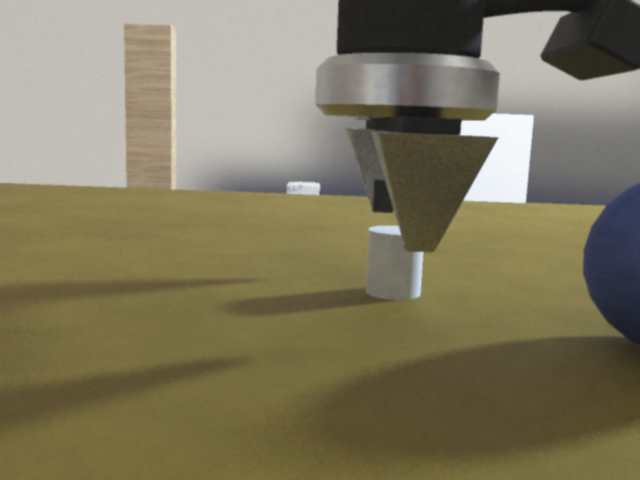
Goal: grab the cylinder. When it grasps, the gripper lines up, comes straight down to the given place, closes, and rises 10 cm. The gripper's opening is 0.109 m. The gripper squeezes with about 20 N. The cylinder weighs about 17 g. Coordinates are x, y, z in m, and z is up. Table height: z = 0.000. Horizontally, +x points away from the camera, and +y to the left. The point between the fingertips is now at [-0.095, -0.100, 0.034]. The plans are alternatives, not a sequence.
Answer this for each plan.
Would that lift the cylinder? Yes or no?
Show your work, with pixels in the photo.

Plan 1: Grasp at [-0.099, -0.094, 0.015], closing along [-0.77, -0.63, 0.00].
Open fingertips: [314, 247] and [475, 291]
Their height above the table: 0.015 m
Way in: clear.
The fingers overlap it by 0.017 m from their tips.
Width at the pads: 0.024 m
Once gripped, the pads press on it about 20° from head-on.
Weight: about 17 g
Center of mass: [394, 261], 0.010 m horizontally from the middle of where it's gripped
The pads can hold that.
Answer: Yes

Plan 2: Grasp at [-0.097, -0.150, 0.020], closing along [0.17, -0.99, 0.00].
Open fingertips: [389, 259] and [600, 259]
Their height above the table: 0.020 m
Way in: a finger hits the cylinder at [387, 234].
Answer: No
